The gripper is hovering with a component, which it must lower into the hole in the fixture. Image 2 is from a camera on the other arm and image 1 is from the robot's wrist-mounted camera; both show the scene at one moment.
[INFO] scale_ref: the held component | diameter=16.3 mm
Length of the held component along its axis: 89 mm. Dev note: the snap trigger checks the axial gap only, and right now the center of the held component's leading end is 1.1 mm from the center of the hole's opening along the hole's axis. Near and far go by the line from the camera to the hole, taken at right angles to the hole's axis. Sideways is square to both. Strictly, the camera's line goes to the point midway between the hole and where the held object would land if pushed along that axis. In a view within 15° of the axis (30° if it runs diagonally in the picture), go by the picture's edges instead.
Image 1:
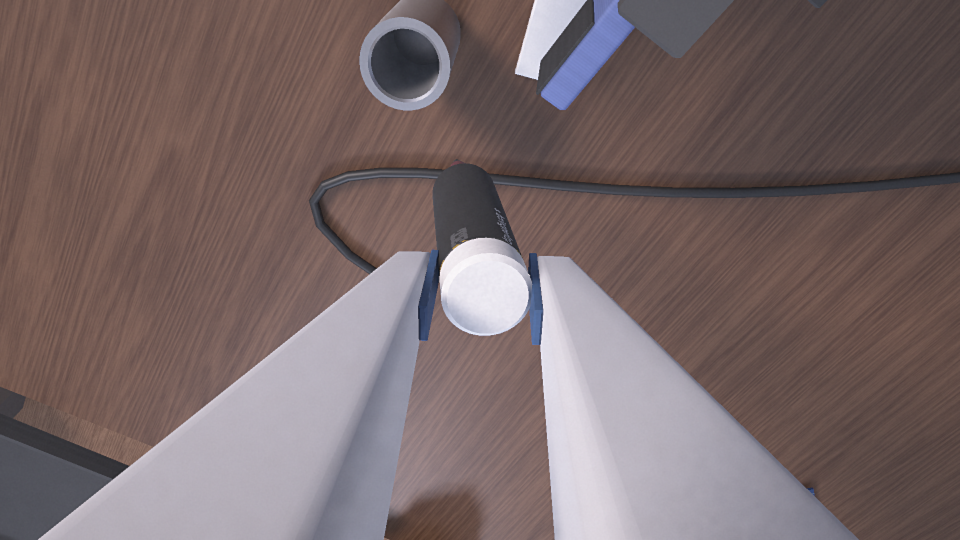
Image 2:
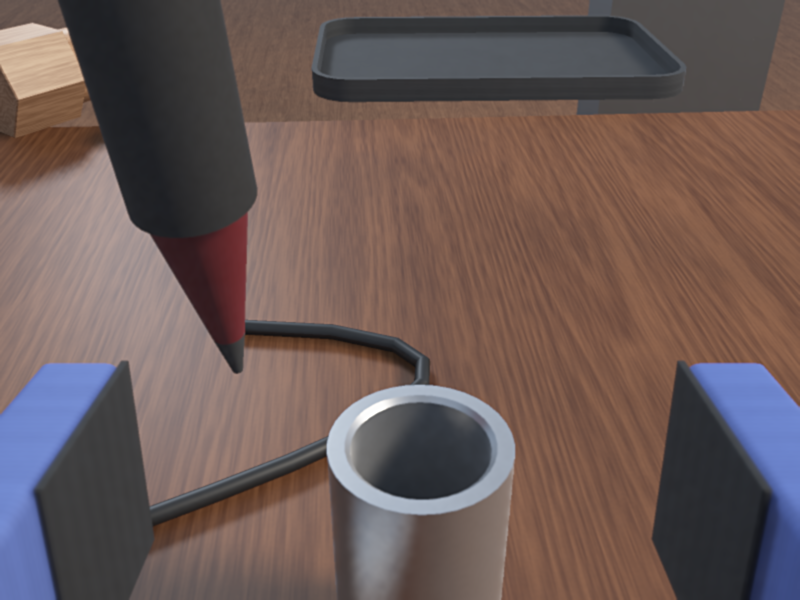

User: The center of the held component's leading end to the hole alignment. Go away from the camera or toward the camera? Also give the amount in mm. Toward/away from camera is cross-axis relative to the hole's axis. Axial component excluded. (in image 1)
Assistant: toward, 21.4 mm
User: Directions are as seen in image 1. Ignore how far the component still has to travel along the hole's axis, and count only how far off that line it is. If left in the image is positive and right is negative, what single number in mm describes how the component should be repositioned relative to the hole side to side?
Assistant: +22.9 mm
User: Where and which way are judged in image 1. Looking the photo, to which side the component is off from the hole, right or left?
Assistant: Right
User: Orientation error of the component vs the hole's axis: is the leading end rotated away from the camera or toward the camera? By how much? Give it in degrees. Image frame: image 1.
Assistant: away, 8°
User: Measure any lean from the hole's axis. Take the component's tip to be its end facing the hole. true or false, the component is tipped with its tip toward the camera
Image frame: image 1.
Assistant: false
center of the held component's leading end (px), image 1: [456, 161]
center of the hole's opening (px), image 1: [404, 65]
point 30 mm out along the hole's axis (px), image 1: [387, 95]
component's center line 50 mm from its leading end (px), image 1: [469, 219]
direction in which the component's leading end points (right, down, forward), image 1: [-0.09, -0.42, 0.90]
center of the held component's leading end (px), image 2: [237, 369]
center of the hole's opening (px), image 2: [420, 443]
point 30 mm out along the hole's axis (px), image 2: [423, 251]
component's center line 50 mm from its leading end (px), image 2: [157, 60]
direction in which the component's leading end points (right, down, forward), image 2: [0.05, 0.75, 0.66]
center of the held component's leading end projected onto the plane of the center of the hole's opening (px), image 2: [238, 375]
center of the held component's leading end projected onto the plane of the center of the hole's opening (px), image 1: [456, 160]
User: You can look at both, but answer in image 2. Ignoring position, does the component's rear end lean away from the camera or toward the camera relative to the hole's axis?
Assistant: toward
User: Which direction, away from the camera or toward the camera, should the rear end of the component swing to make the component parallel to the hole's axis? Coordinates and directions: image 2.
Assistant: away
